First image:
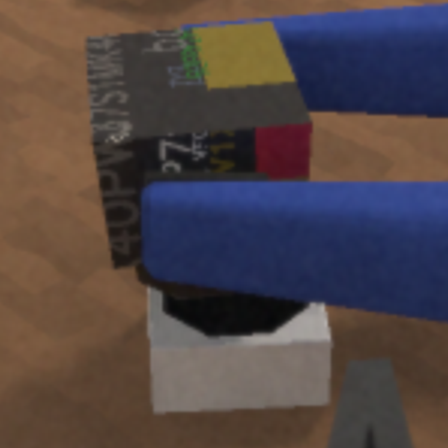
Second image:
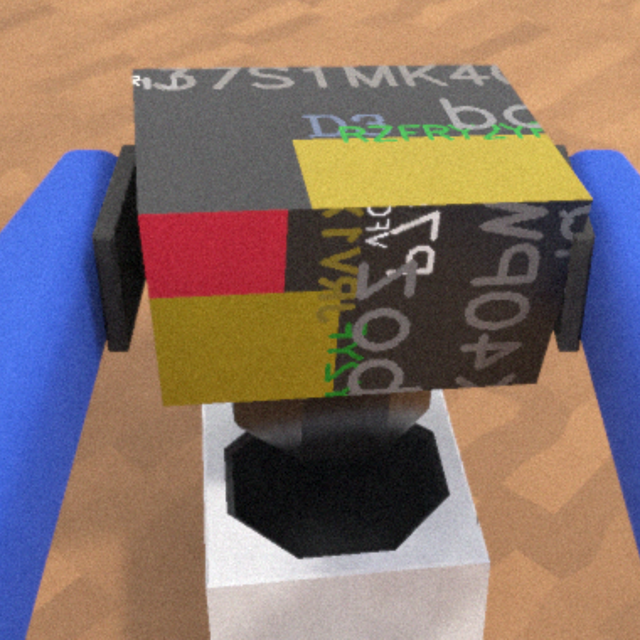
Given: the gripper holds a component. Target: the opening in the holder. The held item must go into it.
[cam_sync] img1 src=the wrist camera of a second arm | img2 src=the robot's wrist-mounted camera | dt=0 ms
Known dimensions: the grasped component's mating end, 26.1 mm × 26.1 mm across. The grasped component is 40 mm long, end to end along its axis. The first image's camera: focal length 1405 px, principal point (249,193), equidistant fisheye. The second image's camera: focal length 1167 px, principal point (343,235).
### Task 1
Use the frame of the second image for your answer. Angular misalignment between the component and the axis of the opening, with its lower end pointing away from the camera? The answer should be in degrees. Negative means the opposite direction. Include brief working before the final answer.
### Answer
If it were straight, the component would be seen about 49° from end-on
It's seen about 52° from end-on
Its upper end leans 52 - 49 = 3° farther from the camera, so its lower end points closer to the camera
=> -3

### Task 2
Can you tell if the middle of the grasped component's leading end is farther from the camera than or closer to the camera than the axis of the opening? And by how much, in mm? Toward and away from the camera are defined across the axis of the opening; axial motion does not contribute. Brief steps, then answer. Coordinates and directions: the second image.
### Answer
The second image: lower end at (326,396), opening at (334,471)
The first image: lower end at (200,263), opening at (234,291)
Let g be the gap along the axis, d the offset away from the second image's camera, and s the offset to the right in the second image
s ≈ -1.0 mm
In the second image it looks 9.9 mm out along the axis: 0.71 g + 0.7 d = 9.9
In the first image it looks -6.7 mm across the axis (right is positive): -1.0 d + 0.03 s = -6.7
Solving: g = 7.4 mm, d = 6.7 mm
=> Farther, 6.7 mm

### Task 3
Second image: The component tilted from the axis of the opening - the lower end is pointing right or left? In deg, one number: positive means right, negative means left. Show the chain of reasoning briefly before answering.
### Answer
Lower end at (326,396)
30 mm back along its center line: (338,204)
If it were straight, that would be at (324,209)
The difference has a component of 14.2 px right
At about 8.16 px/mm, that's 14.2 / 8.16 = 1.7 mm
Its upper end leans asin(1.7 / 30) = 3° that way, so its lower end points left
=> -3

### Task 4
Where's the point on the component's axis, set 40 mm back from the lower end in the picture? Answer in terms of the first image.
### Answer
(189,77)

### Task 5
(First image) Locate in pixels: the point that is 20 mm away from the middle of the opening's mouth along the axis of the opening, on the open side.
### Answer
(234,207)

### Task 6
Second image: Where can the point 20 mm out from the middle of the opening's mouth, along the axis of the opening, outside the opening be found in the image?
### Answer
(333,354)

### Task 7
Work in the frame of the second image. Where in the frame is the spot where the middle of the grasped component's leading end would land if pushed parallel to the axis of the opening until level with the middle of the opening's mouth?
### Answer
(326,436)

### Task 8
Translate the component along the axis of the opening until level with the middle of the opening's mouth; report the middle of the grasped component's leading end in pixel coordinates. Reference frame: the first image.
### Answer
(201,294)

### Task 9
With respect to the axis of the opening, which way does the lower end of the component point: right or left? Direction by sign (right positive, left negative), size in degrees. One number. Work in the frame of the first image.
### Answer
+2

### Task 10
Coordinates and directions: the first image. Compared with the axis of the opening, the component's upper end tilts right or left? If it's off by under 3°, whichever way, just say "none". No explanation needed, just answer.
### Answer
none
